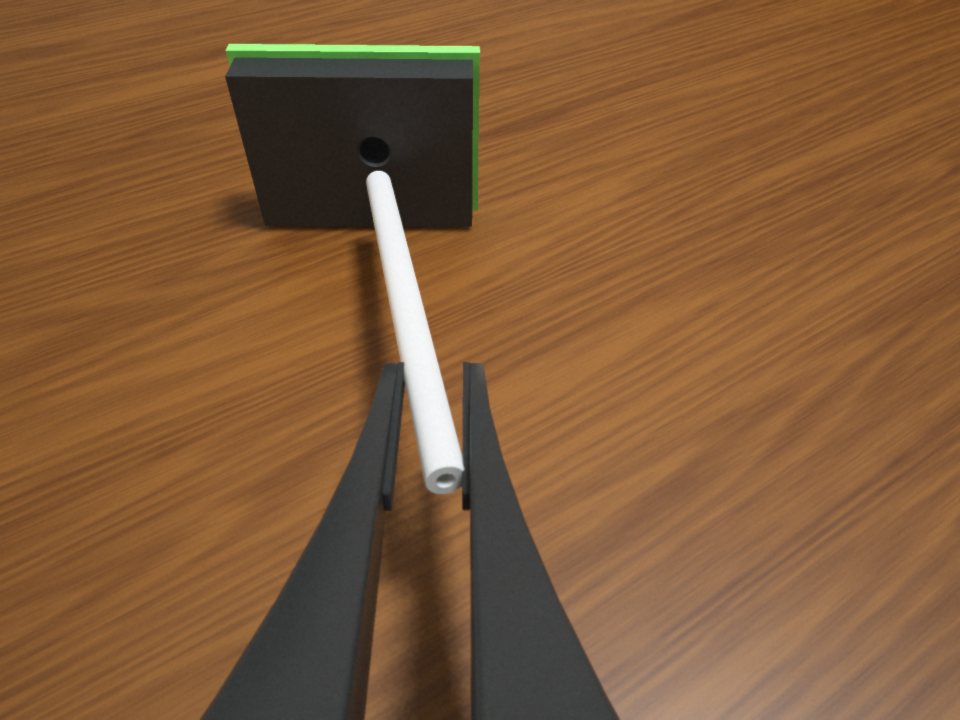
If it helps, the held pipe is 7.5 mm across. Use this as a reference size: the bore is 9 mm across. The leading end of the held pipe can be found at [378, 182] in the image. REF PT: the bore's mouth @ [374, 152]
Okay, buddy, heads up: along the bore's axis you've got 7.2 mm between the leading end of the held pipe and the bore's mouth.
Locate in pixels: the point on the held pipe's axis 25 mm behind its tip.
[387, 220]

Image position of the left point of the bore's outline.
[359, 149]

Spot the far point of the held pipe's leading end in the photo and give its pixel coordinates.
[377, 193]

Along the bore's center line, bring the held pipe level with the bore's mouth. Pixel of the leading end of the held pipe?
[380, 169]

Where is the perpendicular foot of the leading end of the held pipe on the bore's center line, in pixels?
[372, 165]

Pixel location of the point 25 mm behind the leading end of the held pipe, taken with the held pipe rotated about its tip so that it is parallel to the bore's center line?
[370, 233]

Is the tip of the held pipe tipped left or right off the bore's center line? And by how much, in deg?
9 degrees left

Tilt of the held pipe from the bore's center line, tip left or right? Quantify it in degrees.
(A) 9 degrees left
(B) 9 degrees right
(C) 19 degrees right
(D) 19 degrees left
A

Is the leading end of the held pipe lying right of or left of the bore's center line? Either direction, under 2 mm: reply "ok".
Right

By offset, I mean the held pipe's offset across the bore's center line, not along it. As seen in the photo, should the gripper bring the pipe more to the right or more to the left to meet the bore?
It should bring it more to the left.

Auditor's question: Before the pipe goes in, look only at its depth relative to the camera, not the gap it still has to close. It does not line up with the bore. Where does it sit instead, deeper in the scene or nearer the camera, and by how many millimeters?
Deeper in the scene, 6 mm

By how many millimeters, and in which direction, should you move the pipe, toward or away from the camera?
6 mm toward the camera

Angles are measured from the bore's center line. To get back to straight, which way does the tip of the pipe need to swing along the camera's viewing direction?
Toward the camera
